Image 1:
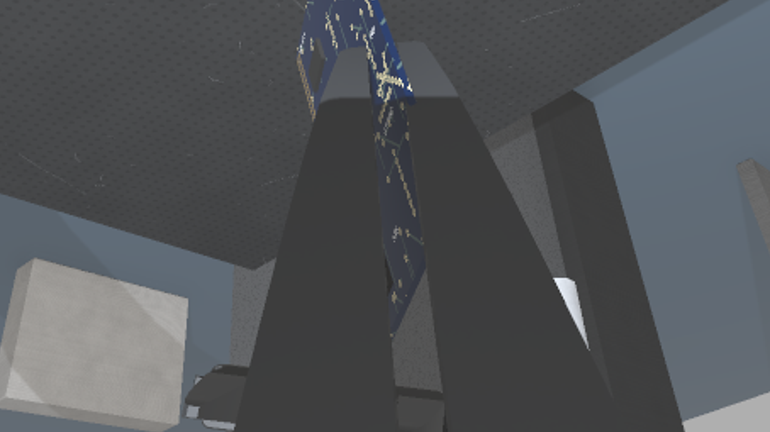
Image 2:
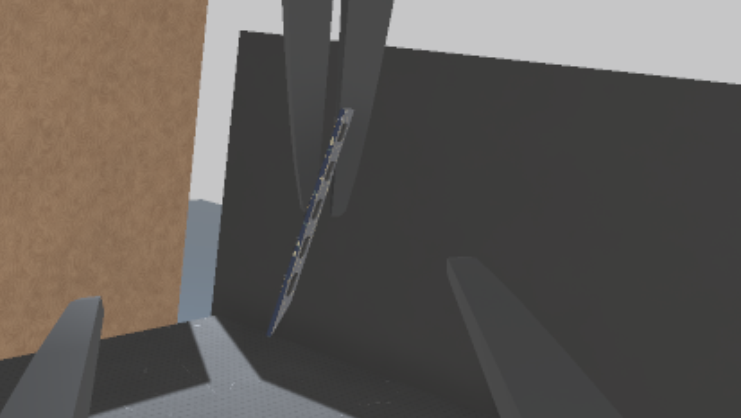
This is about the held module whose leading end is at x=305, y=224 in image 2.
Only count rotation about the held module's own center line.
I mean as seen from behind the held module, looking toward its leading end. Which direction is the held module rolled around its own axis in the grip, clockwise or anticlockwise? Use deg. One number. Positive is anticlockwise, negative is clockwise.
11

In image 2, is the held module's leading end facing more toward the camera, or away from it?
Toward

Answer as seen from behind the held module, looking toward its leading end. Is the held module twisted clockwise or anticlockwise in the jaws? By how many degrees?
Anticlockwise, 11°

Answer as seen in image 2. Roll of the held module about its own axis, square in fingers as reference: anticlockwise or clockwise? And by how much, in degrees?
Clockwise, 11°
